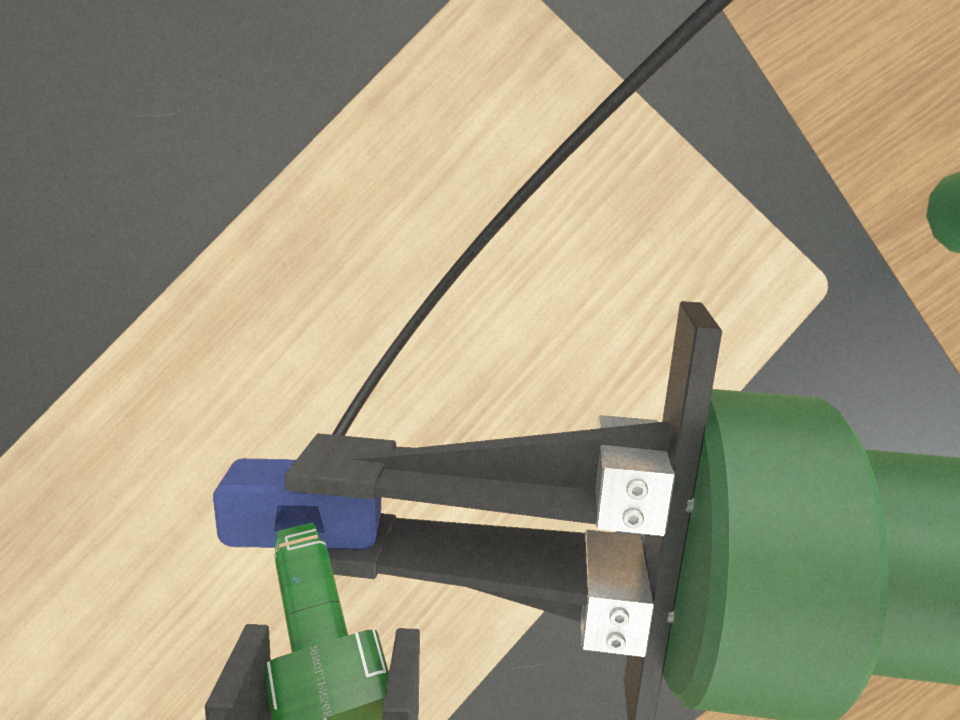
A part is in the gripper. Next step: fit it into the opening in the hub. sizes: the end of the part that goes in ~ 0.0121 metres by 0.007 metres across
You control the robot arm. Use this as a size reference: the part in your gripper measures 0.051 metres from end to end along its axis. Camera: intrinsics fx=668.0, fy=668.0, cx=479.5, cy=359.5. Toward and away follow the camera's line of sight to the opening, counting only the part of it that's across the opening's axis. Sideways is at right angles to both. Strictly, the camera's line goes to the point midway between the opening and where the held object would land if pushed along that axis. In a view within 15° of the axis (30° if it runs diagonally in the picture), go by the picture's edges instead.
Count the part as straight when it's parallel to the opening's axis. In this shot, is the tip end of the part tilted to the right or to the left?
It's tilted to the left.
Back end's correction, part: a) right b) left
b
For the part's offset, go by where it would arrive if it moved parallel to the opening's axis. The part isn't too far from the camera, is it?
Yes, it is.
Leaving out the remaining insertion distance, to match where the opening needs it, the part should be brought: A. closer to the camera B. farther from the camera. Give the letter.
A
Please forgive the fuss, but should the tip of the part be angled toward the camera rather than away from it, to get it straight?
No
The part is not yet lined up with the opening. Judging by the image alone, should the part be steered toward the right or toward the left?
Toward the left
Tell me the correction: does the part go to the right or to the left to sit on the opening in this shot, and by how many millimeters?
To the left, 0.9 millimeters
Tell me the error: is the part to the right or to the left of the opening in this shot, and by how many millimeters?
To the right, 0.9 millimeters
